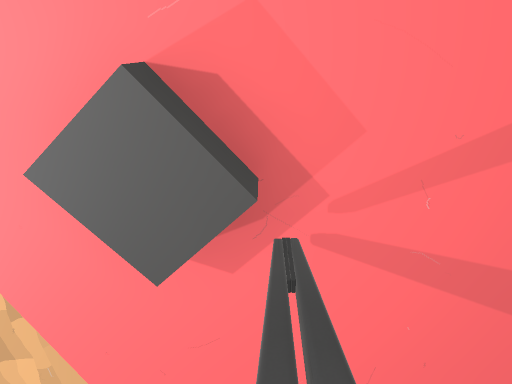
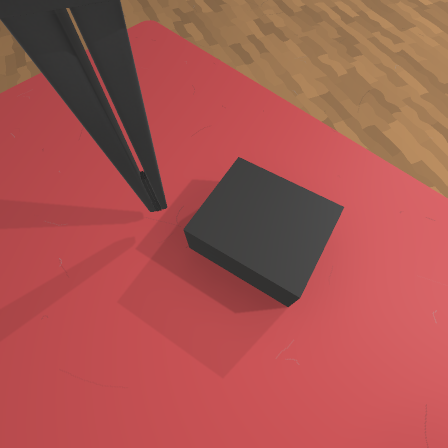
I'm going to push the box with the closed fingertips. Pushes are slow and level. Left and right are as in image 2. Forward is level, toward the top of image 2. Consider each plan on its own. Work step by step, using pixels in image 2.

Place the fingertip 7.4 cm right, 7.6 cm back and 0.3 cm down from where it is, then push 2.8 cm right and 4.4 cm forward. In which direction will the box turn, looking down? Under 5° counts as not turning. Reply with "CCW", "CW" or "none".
Center of mass: [262, 228]
Path: [276, 328] to [314, 253]
Looking along the push, its line passes 3.6 cm right of the center of mass.
Pushing on the right turns it counterclockwise.
Answer: CCW

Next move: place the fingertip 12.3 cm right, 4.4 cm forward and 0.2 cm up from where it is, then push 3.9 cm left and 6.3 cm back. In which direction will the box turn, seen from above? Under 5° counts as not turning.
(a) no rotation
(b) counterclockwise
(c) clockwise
Center of mass: [262, 228]
Path: [330, 153] to [286, 230]
Looking along the push, its line passes 1.4 cm left of the center of mass.
Pushing on the left turns it clockwise.
Answer: c
